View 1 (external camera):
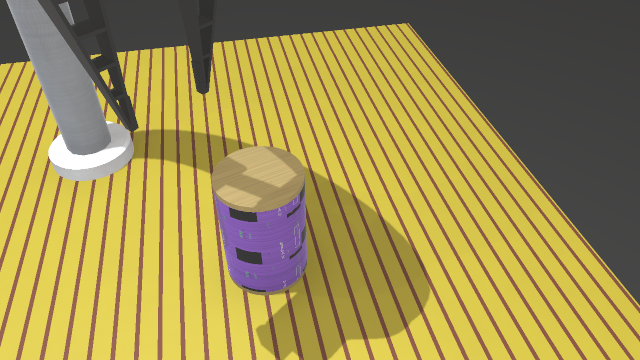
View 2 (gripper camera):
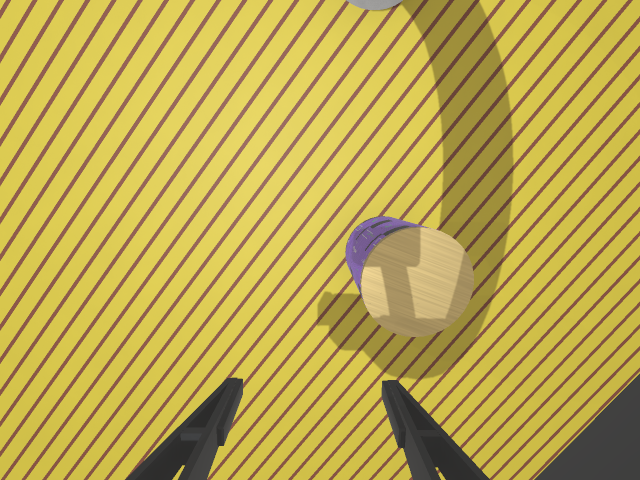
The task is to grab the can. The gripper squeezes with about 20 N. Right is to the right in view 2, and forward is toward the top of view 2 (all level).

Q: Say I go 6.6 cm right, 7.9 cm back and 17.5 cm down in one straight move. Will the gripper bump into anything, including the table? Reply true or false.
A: false
